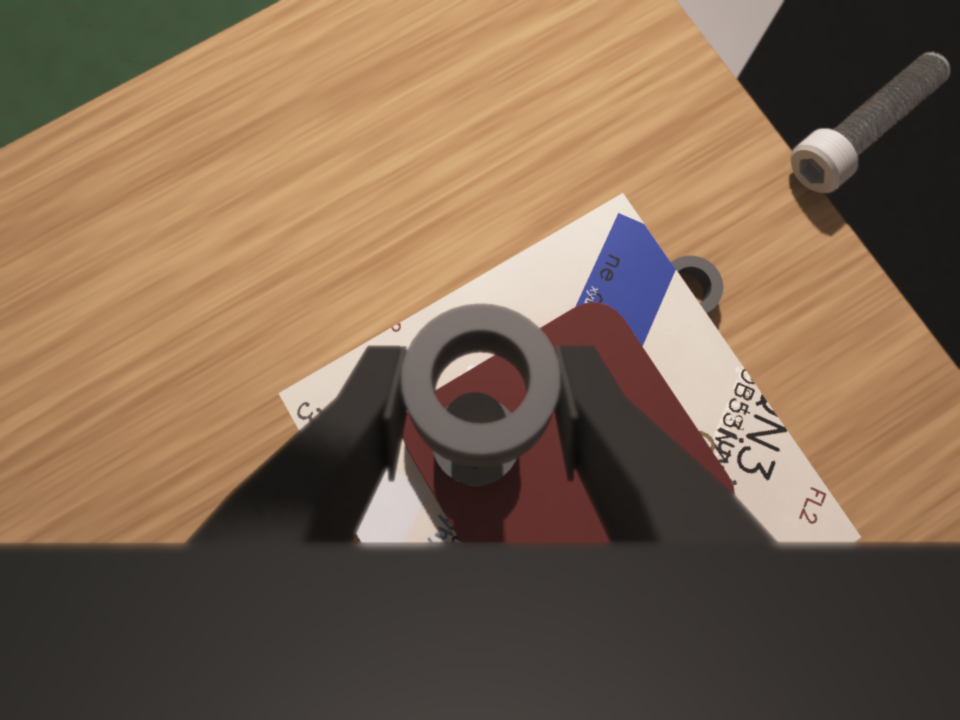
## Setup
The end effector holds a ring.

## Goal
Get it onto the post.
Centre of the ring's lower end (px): (480, 395)
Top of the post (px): (474, 423)
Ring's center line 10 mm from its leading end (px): (480, 377)
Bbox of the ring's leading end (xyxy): [408, 328, 553, 467]
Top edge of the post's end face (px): (474, 392)
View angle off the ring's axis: 18 deg
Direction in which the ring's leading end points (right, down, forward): [0.00, 0.35, 0.94]
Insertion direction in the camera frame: [0.00, 0.20, 0.98]
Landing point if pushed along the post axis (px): (480, 420)
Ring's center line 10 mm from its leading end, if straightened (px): (480, 386)
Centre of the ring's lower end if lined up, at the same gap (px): (473, 399)
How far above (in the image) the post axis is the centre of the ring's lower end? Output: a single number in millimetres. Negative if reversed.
1
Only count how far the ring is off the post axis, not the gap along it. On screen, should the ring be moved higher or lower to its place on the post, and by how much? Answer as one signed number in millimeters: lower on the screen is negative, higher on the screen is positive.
-1 mm
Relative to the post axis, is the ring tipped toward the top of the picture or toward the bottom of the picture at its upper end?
Up
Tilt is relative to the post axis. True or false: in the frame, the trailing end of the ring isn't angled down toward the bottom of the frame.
True
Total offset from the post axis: 2 mm
